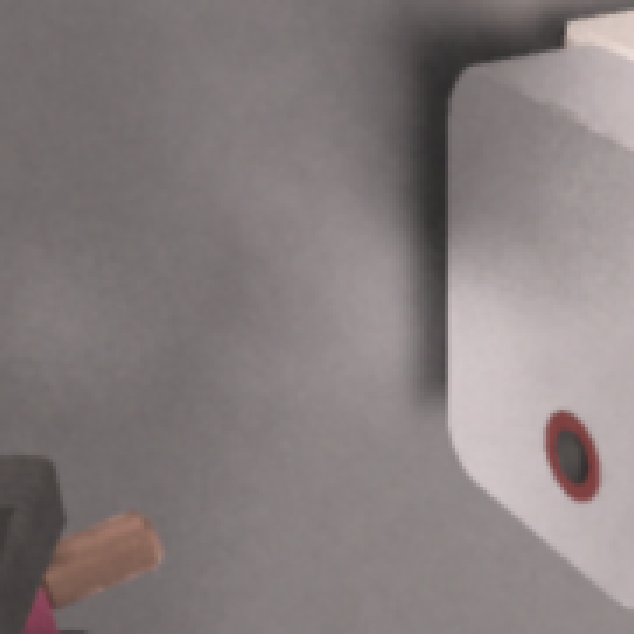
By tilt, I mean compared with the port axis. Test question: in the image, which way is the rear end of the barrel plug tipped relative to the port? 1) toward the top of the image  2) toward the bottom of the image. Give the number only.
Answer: 2
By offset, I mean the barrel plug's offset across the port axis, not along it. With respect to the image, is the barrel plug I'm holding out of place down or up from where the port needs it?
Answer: up
